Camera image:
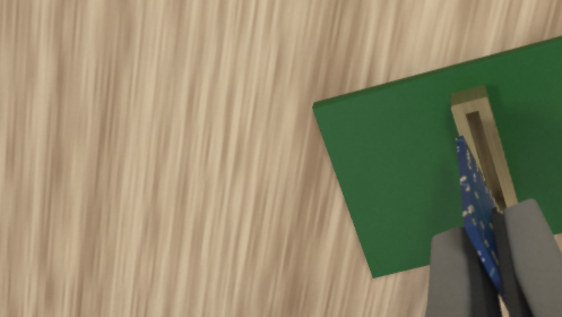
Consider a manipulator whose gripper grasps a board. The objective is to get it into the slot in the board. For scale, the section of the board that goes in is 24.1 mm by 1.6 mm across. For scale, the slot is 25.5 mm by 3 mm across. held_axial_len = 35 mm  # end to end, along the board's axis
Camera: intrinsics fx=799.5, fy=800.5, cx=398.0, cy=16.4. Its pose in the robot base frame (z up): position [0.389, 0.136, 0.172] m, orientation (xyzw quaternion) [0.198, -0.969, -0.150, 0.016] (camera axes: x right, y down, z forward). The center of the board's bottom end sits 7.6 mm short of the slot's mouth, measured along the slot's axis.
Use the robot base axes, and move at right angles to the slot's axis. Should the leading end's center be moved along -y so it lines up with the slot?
Yes

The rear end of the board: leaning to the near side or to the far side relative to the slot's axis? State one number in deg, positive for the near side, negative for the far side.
0

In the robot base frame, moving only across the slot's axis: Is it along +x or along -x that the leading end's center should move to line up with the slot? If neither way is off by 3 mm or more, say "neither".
neither

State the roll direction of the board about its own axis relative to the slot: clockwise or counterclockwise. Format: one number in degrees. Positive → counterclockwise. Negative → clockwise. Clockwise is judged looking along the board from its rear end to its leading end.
9

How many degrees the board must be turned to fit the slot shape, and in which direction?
9° clockwise

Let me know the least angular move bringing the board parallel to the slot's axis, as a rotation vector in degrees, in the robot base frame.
[0, 0, 0]

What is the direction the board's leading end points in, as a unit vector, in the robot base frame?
[0.00, 0.00, -1.00]

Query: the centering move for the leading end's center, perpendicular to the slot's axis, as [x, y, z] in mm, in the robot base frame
[-1.0, -1.3, 0.0]
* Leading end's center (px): (482, 182)
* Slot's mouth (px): (486, 162)
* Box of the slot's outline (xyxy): [465, 110, 507, 212]
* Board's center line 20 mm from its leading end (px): (490, 234)
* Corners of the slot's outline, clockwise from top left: (465, 114), (478, 110), (507, 209), (494, 212)
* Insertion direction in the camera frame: [0.03, -0.30, 0.95]
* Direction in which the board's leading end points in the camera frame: [0.03, -0.30, 0.95]
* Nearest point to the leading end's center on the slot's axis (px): (489, 179)
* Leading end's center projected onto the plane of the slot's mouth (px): (480, 165)
